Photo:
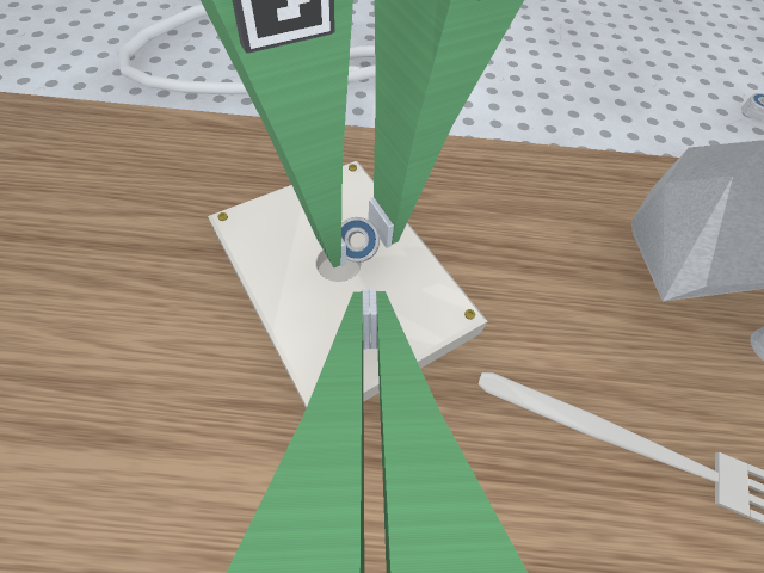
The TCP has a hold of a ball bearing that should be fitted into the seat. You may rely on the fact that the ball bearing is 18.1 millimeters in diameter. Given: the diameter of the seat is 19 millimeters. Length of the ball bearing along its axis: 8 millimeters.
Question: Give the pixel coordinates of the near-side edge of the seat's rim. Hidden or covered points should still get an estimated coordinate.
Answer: (338, 280)
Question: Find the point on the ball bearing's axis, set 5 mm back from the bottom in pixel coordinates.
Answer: (357, 240)
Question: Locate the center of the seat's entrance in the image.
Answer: (338, 262)
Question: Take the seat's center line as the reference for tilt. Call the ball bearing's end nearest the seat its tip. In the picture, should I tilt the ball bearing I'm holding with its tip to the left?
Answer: Yes
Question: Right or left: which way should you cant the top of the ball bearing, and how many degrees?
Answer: Right, 6 degrees
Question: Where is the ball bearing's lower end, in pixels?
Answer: (358, 241)
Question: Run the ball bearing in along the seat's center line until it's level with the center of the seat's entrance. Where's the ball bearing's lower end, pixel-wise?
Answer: (358, 251)
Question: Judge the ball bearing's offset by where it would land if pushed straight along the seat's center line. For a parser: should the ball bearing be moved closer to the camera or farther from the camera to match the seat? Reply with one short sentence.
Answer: It should be moved closer to the camera.
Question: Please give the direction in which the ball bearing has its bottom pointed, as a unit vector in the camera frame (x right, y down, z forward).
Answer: [0.03, -0.03, 1.00]
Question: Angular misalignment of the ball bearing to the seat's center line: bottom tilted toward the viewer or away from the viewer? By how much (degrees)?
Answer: 33° away
